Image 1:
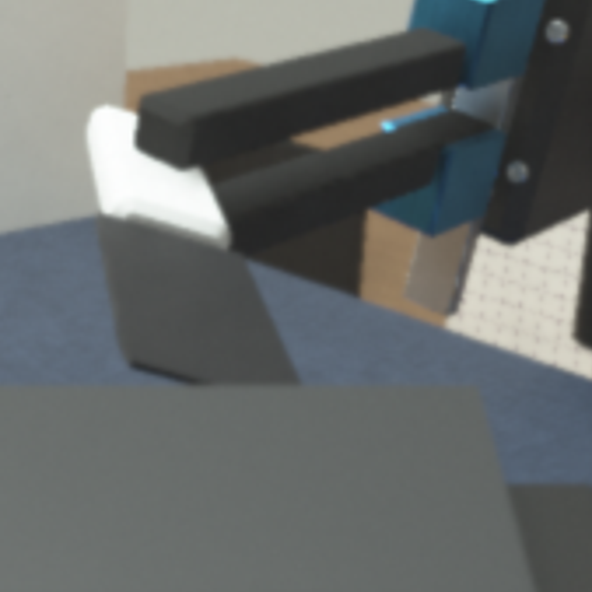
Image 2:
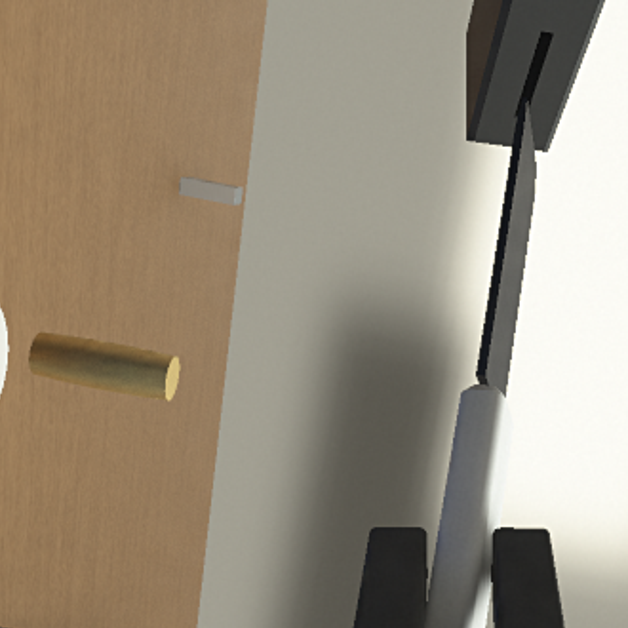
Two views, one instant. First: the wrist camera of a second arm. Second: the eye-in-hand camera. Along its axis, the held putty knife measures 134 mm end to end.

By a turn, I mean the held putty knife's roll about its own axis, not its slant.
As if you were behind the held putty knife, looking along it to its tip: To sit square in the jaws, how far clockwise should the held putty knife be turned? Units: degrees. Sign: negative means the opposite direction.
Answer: 10
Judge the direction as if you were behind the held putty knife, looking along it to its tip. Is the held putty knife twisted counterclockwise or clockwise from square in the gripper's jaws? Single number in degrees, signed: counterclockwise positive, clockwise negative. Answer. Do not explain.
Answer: 10
